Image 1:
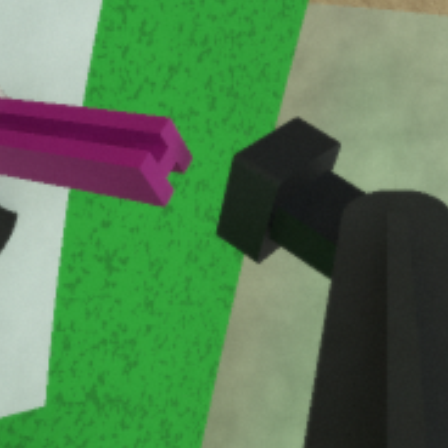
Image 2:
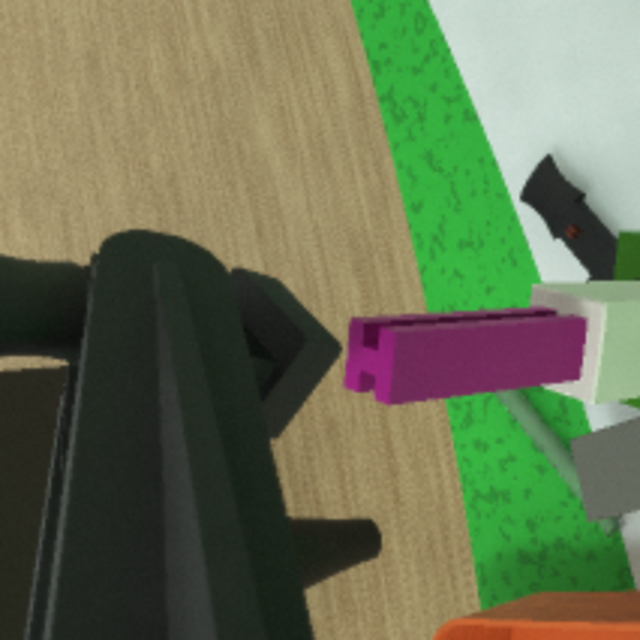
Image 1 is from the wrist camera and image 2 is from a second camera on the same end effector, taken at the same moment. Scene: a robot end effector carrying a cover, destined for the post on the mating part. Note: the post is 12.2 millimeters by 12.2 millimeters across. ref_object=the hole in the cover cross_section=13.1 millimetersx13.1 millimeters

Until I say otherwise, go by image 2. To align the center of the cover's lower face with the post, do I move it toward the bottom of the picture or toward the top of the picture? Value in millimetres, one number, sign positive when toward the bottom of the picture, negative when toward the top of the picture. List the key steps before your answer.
Leading end at (275, 358), post at (368, 360)
Gap along the axis ≈ 18.1 mm
Pushed straight on, it lands at (363, 350)
Its miss has a component of 10.8 px toward the top of the picture
Scale that way ≈ 6.01 px/mm
Offset = 10.8 / 6.01 = 1.8 mm
Answer: +1.8

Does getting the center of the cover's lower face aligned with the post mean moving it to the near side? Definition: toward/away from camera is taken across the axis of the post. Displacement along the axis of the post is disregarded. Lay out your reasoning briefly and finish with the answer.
Image 2: leading end at (275, 358), post at (368, 360)
Image 1: leading end at (256, 175), post at (167, 162)
Let g be the gap along the axis, d the offset away from image 2's camera, and s the offset downward in image 2
s ≈ -1.8 mm
In image 2 it looks 14.7 mm out along the axis: 0.78 g + 0.63 d = 14.7
In image 1 it looks -0.6 mm across the axis (down is positive): -0.96 d - 0.29 s = -0.6
Solving: g = 17.9 mm, d = 1.2 mm
Answer: yes

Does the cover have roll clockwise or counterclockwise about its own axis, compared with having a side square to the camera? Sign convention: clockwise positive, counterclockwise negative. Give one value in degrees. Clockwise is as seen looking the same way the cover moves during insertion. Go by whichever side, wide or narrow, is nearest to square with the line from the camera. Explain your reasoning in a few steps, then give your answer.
Across its leading end, its midline runs from (242, 403) to (309, 310)
Square to the camera, that would run from (262, 417) to (287, 298)
So it's rolled about 29° clockwise
Answer: +29

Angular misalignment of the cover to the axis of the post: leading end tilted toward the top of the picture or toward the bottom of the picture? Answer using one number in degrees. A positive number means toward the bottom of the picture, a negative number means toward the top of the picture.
+10

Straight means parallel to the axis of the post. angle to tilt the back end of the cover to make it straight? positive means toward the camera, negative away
-19°

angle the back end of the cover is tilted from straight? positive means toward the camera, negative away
+19°

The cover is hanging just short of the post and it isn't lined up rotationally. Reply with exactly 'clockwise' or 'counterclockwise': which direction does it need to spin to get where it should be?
counterclockwise

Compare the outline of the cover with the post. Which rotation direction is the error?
Clockwise
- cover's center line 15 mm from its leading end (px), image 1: (323, 218)
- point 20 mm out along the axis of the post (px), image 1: (259, 178)
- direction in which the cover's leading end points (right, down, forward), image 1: [-0.81, -0.55, 0.20]
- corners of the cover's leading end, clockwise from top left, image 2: (274, 274), (346, 348), (275, 443), (211, 366)
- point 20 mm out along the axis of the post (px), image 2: (270, 369)
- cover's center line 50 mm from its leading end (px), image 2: (28, 304)
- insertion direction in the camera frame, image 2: [0.91, -0.07, 0.40]
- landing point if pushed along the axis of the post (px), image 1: (174, 161)

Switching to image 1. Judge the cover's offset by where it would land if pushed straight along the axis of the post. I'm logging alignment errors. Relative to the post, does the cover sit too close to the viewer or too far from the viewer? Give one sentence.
It sits too far from the viewer.
